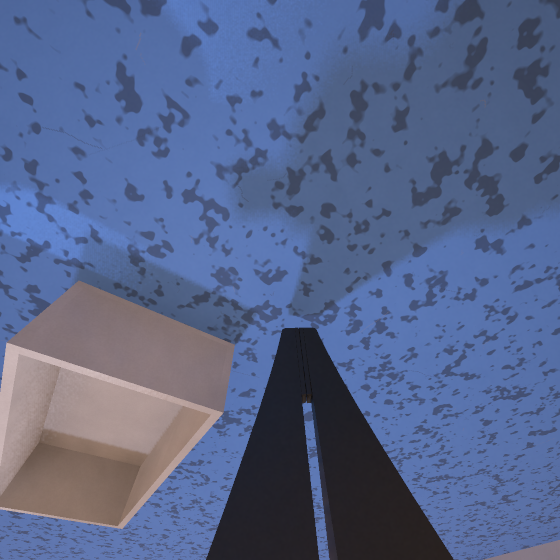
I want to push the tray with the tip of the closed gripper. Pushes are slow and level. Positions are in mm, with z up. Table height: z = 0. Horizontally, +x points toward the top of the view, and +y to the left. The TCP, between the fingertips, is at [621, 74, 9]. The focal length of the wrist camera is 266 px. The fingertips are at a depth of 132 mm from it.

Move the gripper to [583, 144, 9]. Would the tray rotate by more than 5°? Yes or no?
No

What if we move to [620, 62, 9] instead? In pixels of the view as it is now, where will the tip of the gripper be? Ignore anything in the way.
[322, 332]

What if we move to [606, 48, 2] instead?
[344, 341]
